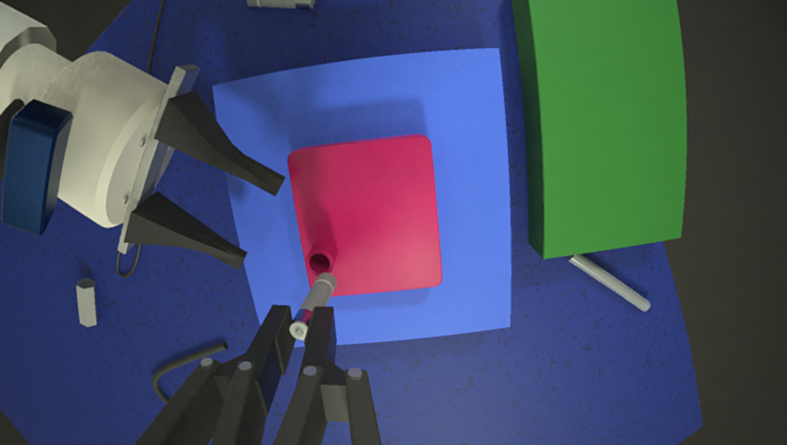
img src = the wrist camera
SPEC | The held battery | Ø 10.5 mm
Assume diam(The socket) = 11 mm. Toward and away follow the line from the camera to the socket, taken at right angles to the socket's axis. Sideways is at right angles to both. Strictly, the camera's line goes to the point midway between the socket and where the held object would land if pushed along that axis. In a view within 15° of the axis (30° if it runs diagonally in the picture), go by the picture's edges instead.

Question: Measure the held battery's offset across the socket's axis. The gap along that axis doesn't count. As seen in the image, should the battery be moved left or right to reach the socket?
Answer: Left
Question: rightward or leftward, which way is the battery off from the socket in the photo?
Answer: rightward
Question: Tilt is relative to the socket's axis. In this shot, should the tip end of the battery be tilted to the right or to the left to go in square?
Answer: It should be tilted to the left.
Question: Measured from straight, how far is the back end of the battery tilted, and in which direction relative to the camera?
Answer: 8°, away from the camera
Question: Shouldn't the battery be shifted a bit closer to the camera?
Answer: Yes
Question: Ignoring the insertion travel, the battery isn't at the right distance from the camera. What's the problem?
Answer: It's too far from the camera.
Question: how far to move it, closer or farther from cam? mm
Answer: closer, 7.2 mm
